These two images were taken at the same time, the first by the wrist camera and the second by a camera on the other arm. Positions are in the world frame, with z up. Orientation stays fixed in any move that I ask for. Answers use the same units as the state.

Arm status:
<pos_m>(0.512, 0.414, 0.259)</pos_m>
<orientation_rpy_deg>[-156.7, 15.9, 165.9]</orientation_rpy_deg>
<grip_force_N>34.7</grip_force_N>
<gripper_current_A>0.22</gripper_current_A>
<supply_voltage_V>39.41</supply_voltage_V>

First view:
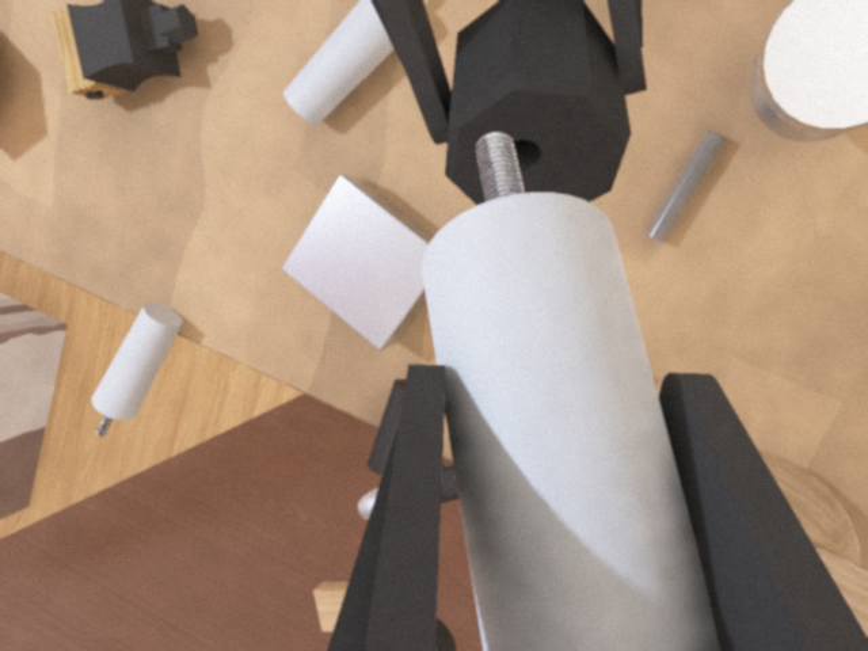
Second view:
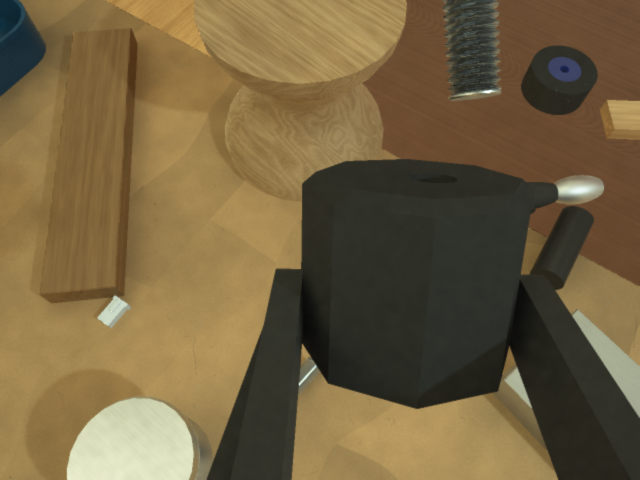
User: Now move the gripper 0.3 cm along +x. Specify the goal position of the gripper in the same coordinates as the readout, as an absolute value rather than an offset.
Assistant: (0.515, 0.414, 0.259)
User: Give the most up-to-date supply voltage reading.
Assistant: 39.41 V
